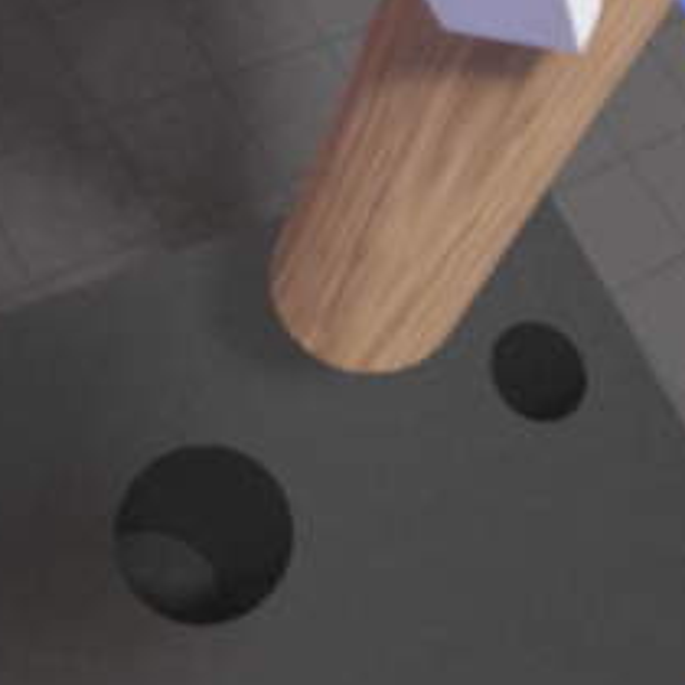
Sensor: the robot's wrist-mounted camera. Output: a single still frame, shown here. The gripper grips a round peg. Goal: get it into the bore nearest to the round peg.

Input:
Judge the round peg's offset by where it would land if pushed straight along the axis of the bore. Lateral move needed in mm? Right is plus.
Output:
-3.2 mm

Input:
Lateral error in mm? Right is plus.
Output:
3.2 mm

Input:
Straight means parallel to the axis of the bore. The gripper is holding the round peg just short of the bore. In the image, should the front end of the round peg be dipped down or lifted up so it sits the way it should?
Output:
down

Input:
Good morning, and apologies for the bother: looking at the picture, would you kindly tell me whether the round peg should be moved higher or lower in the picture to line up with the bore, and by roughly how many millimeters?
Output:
Lower, by 12.1 mm

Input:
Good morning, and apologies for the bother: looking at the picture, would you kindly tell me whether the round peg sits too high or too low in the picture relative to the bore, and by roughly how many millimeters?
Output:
Too high, by 12.1 mm

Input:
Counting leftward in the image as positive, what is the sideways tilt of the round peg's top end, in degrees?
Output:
6°
